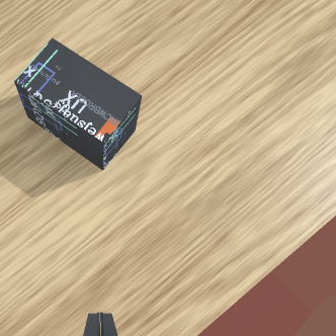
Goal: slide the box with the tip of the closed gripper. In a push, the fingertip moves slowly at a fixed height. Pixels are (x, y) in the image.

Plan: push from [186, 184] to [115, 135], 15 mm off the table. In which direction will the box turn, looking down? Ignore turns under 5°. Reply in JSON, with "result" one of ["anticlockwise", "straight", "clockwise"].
{"result": "straight"}
